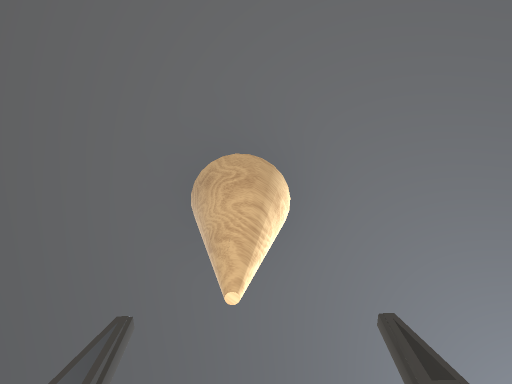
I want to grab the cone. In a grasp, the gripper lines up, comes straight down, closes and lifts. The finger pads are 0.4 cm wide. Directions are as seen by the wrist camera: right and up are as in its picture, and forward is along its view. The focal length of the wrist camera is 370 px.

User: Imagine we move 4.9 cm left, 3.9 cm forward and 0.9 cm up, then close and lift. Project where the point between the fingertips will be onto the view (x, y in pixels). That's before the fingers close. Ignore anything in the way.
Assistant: (127, 262)

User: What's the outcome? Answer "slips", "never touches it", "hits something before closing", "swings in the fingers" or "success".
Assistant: hits something before closing

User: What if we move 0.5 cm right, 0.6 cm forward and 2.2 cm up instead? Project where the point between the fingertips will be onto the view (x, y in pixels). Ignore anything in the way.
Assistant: (271, 238)

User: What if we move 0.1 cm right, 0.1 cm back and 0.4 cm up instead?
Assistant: (258, 306)
